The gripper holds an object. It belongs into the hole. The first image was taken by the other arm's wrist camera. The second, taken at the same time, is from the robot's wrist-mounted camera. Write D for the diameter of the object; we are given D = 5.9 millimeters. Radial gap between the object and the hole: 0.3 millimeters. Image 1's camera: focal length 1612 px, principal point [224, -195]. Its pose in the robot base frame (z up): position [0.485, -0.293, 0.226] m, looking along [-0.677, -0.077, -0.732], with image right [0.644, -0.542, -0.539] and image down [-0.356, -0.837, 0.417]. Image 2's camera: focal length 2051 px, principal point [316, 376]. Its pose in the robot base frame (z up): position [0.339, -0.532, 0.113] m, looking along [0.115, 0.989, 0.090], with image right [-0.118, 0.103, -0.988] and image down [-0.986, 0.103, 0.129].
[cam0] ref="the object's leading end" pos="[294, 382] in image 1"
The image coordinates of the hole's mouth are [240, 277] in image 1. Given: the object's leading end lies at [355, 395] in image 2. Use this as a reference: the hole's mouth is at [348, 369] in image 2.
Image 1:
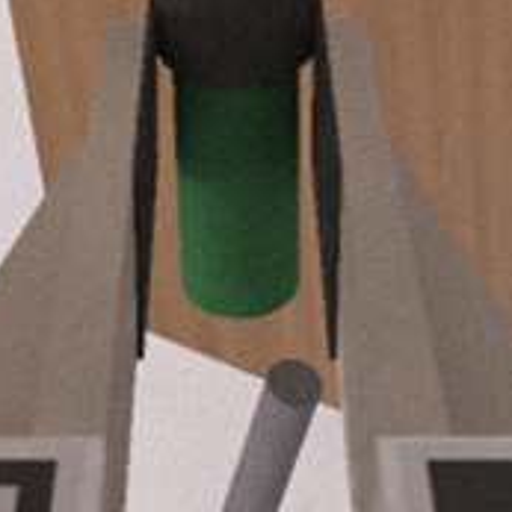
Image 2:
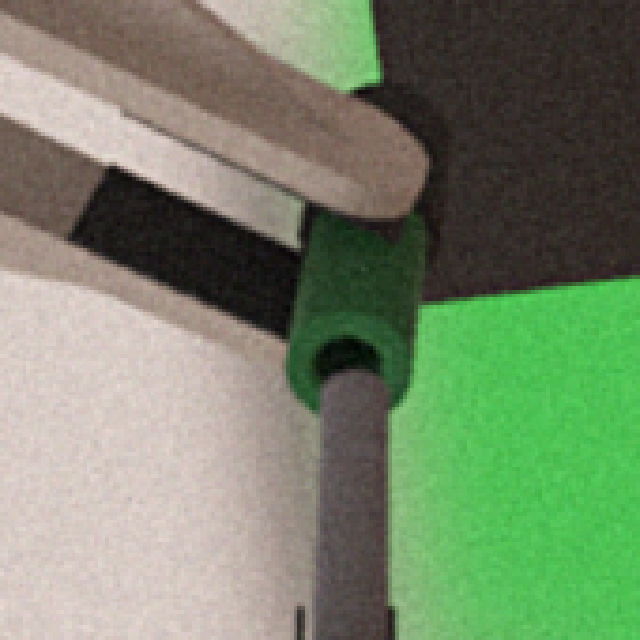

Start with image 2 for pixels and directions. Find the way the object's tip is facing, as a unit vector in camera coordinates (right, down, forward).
[0.03, -0.71, 0.70]
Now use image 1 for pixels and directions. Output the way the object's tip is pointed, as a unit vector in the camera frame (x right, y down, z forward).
[0.20, -0.82, -0.53]
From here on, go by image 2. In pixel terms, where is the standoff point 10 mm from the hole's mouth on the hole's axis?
[339, 425]
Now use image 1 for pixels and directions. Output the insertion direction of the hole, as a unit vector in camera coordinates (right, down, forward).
[-0.02, -0.92, -0.40]
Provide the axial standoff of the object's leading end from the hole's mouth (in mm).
13
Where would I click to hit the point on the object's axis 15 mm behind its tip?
[263, 470]
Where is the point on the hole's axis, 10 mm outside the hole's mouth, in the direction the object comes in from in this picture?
[242, 355]
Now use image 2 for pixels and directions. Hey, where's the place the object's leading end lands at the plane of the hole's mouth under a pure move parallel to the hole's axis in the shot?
[366, 321]
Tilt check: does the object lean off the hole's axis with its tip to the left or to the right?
Left
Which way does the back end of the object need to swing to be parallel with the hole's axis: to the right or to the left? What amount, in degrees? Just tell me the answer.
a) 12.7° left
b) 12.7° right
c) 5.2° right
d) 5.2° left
d
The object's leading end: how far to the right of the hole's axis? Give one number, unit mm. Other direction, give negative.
1
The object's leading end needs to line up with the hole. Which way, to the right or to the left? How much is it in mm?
1 mm left
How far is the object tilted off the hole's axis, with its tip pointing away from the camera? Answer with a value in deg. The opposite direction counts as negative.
-14.8
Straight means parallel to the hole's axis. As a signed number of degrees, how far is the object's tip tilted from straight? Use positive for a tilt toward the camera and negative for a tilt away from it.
+14.8°
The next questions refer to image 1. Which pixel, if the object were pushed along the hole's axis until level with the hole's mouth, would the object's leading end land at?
[294, 280]
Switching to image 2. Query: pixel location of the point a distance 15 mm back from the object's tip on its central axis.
[352, 529]
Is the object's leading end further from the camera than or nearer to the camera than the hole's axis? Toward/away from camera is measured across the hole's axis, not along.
Nearer
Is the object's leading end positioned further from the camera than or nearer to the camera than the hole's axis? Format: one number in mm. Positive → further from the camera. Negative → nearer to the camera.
-5
